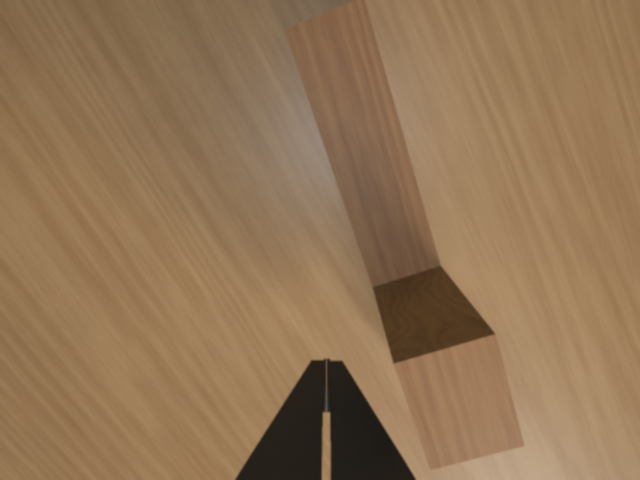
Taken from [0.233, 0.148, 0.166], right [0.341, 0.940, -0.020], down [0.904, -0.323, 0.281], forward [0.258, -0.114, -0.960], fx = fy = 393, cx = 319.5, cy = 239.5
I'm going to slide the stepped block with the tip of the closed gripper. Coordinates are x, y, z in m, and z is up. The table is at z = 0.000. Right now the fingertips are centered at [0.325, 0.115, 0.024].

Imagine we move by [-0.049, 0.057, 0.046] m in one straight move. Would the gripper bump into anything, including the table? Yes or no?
Yes

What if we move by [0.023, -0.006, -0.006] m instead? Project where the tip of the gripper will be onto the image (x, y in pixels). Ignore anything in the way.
[330, 407]

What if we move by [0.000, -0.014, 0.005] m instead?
[295, 386]

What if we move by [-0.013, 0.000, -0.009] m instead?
[316, 333]

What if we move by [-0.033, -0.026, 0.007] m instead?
[234, 330]

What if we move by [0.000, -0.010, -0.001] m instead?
[305, 375]
